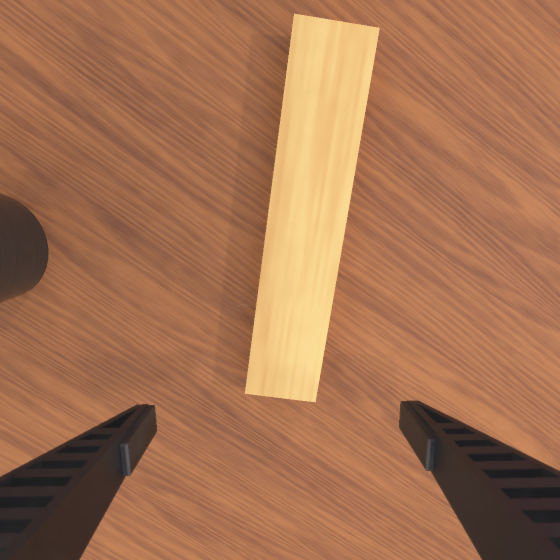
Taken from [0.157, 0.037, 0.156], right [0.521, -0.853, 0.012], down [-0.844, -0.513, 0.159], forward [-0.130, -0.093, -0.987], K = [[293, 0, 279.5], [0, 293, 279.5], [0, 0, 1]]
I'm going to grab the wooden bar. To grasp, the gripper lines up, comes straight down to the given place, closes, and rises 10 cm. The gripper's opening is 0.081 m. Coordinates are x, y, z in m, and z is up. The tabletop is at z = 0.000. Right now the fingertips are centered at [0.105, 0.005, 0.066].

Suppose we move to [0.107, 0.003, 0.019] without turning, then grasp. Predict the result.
The fingers miss it, and close on air.

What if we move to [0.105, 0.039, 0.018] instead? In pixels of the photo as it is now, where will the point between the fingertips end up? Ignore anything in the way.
[217, 321]

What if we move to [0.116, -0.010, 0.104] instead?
[371, 521]

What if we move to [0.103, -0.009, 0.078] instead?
[315, 468]
